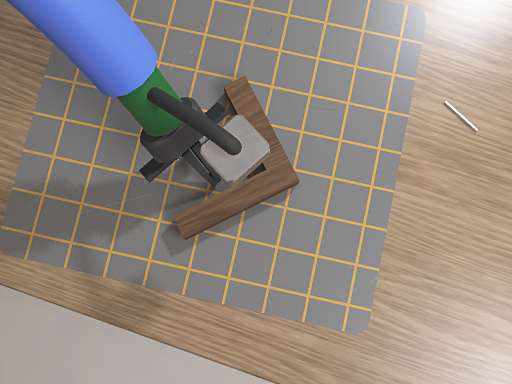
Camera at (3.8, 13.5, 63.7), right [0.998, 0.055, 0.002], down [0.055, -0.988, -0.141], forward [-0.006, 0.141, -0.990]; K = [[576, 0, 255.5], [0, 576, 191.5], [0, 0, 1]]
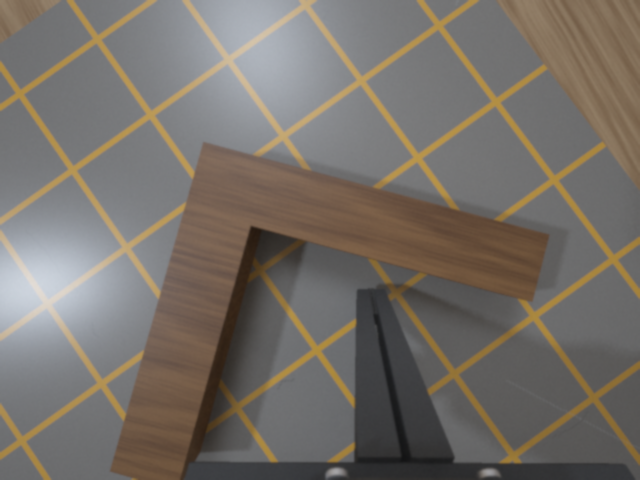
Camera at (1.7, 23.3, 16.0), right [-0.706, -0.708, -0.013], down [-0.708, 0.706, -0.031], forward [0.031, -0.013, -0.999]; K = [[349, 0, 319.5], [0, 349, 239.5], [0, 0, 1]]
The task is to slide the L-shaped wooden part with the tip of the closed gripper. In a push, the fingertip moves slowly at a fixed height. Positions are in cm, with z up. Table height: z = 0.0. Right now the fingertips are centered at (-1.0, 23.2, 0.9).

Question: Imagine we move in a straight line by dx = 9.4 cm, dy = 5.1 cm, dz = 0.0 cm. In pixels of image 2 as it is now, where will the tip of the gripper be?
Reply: (135, 223)

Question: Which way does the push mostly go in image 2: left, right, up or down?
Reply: left

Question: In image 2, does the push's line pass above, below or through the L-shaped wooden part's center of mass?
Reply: Through it

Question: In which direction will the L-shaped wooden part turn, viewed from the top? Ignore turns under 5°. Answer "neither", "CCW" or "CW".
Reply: neither
